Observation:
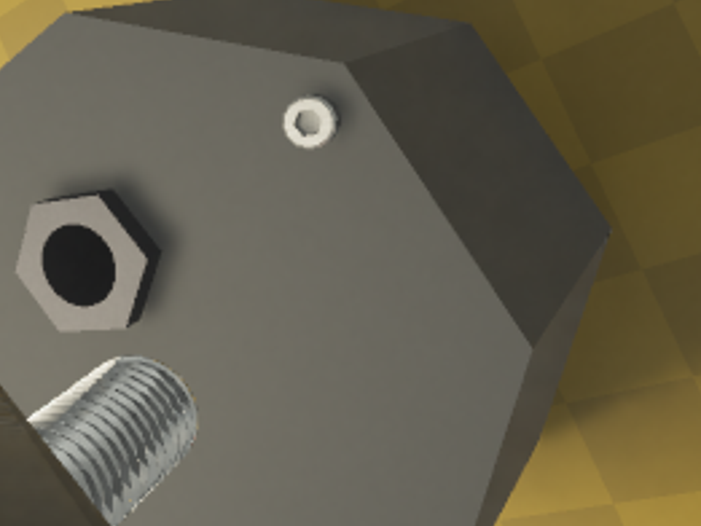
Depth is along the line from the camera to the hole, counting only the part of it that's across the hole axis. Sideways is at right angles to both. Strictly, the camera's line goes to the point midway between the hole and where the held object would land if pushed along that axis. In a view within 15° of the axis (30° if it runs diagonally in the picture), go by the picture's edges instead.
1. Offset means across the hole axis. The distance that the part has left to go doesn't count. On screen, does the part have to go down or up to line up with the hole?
Up
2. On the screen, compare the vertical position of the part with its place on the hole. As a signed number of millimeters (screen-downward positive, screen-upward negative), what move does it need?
-19 mm
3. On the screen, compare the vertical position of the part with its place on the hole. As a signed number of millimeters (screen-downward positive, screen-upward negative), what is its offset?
+19 mm
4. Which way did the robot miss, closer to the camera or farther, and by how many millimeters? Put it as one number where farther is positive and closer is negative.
-26 mm
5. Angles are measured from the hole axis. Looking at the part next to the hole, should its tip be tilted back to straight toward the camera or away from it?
Its tip should be tilted back toward the camera.
